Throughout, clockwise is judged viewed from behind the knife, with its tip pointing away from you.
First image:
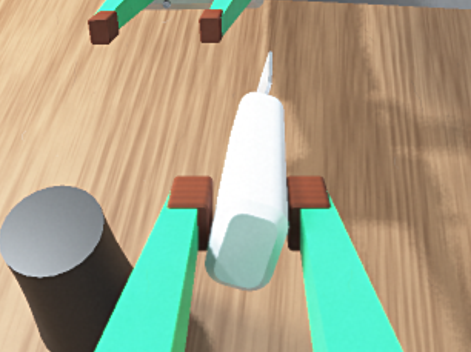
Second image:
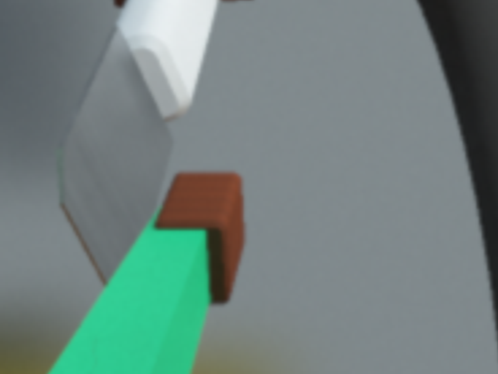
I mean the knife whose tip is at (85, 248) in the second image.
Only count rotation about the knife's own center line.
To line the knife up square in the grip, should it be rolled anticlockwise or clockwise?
Anticlockwise
